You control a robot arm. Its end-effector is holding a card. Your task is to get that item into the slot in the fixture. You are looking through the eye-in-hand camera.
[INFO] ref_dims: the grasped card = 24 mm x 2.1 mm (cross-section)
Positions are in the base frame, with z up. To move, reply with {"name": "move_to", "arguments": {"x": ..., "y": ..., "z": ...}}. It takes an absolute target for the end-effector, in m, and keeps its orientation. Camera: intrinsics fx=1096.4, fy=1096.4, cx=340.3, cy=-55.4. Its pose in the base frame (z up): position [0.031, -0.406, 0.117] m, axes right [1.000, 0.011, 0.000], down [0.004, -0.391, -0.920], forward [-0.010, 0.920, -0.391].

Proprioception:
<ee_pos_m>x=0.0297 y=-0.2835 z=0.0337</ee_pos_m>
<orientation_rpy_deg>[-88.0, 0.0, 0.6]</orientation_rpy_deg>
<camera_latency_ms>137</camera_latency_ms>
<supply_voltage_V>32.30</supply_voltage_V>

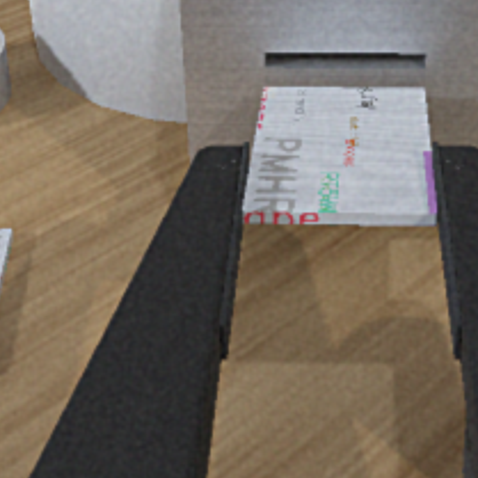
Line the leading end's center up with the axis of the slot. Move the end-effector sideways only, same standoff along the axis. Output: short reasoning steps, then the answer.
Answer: Now at x=0.0297 y=-0.2835 z=0.0337
Move by x=0.0000 y=0.0000 z=0.0039
x: 0.0297 + 0.0000 = 0.0297
y: -0.2835 + 0.0000 = -0.2835
z: 0.0337 + 0.0039 = 0.0376
Final answer: {"name": "move_to", "arguments": {"x": 0.0297, "y": -0.2835, "z": 0.0376}}
